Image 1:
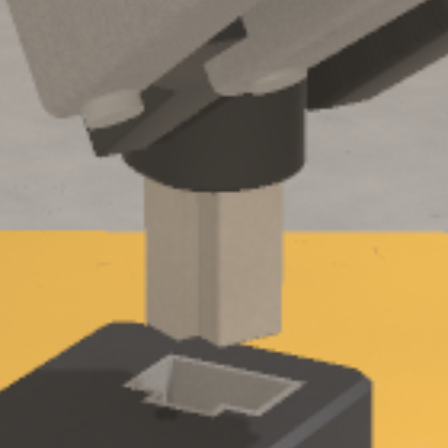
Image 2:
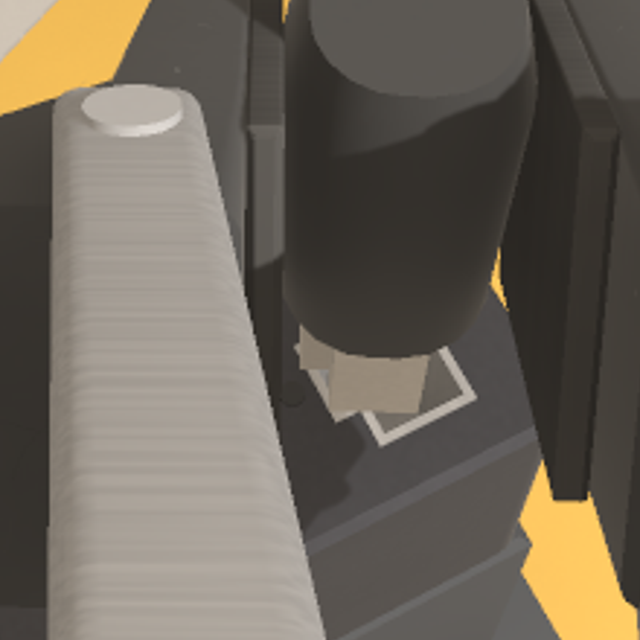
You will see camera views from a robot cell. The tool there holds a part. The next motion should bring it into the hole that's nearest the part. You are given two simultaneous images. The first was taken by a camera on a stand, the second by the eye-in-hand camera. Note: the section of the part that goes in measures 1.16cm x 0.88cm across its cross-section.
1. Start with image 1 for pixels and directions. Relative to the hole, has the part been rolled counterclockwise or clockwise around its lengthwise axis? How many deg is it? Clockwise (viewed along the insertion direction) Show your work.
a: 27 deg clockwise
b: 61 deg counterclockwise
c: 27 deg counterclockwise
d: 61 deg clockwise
Across its bottom, its midline runs from (171, 331) to (254, 311)
Matched to the hole, that would run from (189, 337) to (236, 305)
So it's rolled about 27° clockwise
=> a

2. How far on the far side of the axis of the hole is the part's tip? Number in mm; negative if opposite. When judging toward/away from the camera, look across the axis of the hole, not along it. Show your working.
Image 1: bottom at (213, 321), hole at (213, 384)
Image 2: bottom at (371, 340), hole at (386, 349)
Let g be the gap along the axis, d the offset away from image 1's camera, and s the offset to the right in image 1
s ≈ 0.0 mm
In image 1 it looks 5.7 mm out along the axis: 0.92 g + 0.39 d = 5.7
In image 2 it looks 0.4 mm out along the axis: 0.4 g + 0.83 d - 0.38 s = 0.4
Solving: g = 7.5 mm, d = -3.1 mm
=> -3.1

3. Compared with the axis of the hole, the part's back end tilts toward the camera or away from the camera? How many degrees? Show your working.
Bottom at (213, 321)
10 mm back along its center line: (212, 217)
If it were straight, that would be at (212, 217)
The difference has a component of 0.0 px toward the camera
At about 3.83 px/mm, that's 0.0 / 3.83 = 0.0 mm
Its back end leans asin(0.0 / 10) = 0° that way
=> 0 deg
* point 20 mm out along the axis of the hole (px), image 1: (212, 178)
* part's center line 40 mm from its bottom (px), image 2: (408, 58)
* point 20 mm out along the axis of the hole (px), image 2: (403, 237)
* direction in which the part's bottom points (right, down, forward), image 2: [-0.01, 0.57, 0.82]
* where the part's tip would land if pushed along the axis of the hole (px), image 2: (366, 378)
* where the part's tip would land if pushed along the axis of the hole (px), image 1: (213, 397)

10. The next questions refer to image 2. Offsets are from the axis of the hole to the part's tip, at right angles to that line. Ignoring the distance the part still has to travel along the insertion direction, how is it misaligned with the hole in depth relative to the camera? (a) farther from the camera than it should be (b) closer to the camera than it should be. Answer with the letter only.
b

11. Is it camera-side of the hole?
Yes.
